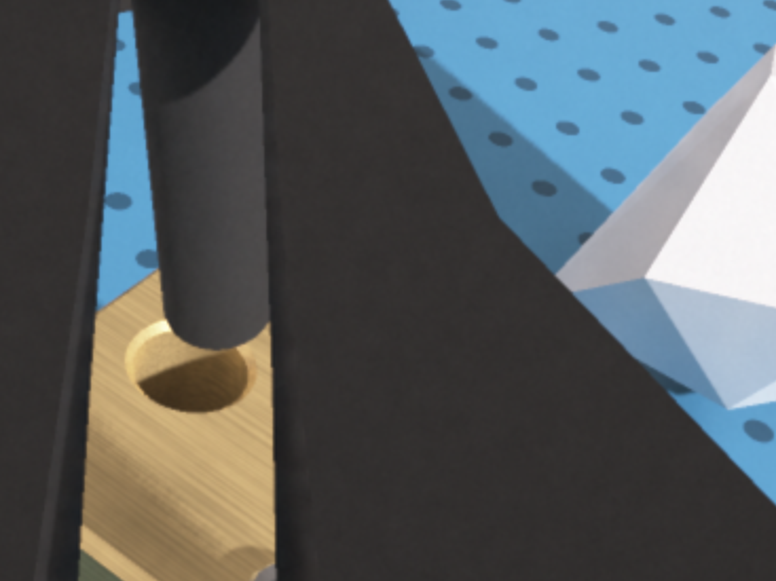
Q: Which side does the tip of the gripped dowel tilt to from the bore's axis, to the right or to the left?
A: Right
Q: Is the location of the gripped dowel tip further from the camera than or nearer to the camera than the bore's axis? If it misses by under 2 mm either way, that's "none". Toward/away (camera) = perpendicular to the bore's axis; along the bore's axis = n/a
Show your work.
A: Tip at (218, 303), bore at (191, 364)
Gap along the axis ≈ 13.6 mm
Pushed straight in, it lands at (198, 425)
Its miss has a component of 59.7 px nearer to the camera
Scale that way ≈ 8.23 px/mm
Offset = 59.7 / 8.23 = 7.3 mm
So: Nearer
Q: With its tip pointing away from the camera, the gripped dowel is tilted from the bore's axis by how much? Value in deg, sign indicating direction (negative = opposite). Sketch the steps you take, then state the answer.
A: If it were straight, the gripped dowel would be seen about 49° from end-on
It's seen about 37° from end-on
Its rear end leans 49 - 37 = 12° nearer to the camera, so its tip points further from the camera
So: 12
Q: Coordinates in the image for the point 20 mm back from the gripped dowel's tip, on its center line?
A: (206, 136)
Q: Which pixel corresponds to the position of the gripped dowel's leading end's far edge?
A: (223, 258)
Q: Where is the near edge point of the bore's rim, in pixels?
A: (184, 406)
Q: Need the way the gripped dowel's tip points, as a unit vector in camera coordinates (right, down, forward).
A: [0.02, 0.79, 0.61]
